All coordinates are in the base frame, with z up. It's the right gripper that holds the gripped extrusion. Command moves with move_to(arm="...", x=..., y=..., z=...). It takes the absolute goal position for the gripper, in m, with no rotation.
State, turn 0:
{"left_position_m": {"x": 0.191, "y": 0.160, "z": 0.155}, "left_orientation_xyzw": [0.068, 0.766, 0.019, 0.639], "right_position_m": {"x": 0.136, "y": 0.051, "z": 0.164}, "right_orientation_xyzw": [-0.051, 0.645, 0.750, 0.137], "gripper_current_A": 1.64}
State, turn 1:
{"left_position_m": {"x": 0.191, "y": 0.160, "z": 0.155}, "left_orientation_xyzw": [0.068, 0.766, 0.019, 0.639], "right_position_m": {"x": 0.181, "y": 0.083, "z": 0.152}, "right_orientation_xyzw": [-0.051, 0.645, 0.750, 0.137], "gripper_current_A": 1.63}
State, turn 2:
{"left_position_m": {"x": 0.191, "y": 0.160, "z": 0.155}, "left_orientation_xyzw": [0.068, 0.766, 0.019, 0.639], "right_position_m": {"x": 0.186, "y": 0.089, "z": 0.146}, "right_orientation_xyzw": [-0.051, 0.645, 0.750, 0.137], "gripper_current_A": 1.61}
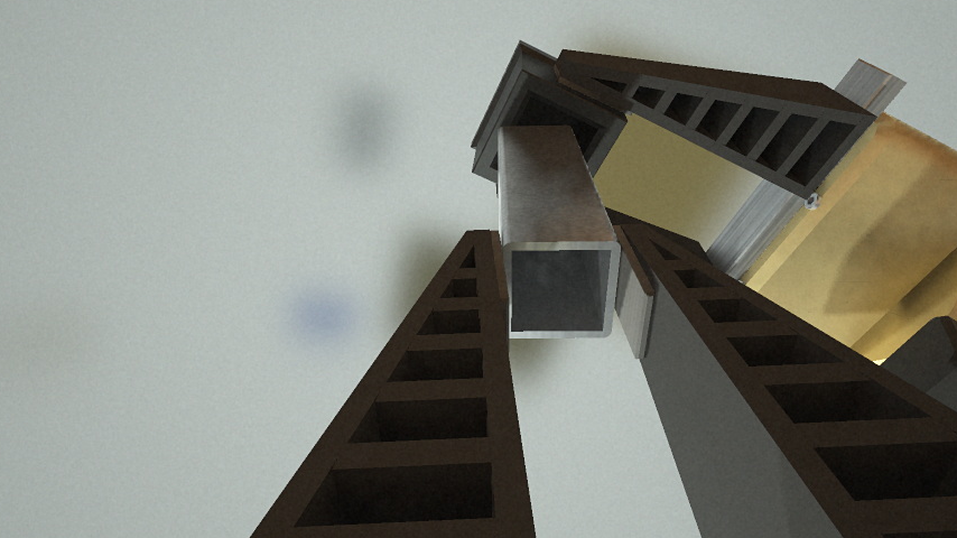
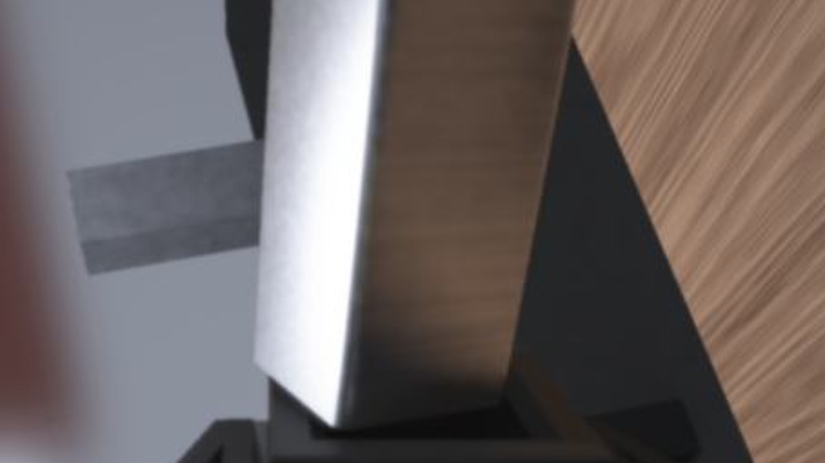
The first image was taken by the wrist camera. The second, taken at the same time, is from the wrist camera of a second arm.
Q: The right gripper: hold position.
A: move_to(arm="right", x=0.186, y=0.089, z=0.146)
